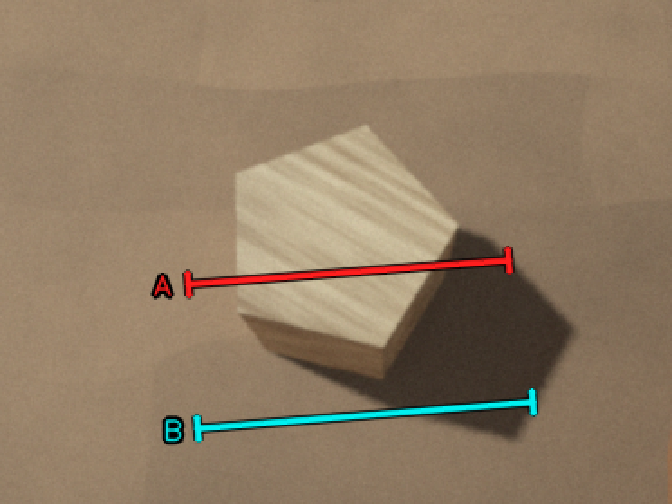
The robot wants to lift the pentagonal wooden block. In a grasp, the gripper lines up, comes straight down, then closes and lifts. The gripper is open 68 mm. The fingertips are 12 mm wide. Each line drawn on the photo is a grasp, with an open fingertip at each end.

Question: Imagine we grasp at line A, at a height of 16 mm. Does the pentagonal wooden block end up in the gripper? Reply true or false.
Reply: true
